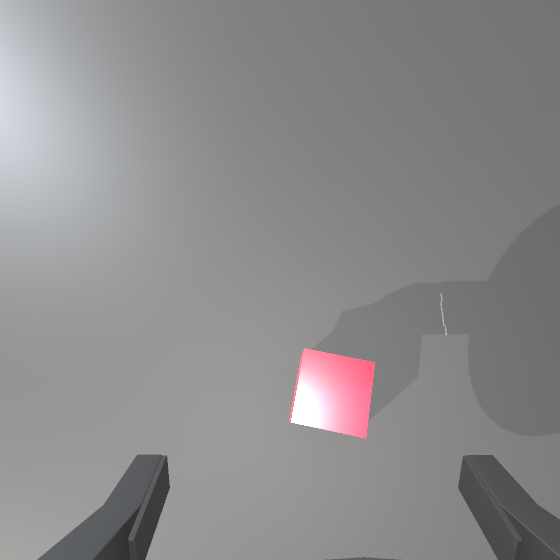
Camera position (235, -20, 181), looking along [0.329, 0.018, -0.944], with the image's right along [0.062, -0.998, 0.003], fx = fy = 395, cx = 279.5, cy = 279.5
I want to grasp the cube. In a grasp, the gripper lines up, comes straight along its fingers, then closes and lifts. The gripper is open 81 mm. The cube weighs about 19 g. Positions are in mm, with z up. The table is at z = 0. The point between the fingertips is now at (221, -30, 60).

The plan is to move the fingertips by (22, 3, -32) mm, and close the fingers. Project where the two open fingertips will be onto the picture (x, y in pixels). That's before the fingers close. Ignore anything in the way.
(192, 394) and (409, 394)

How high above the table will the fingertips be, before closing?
28 mm

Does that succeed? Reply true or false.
true
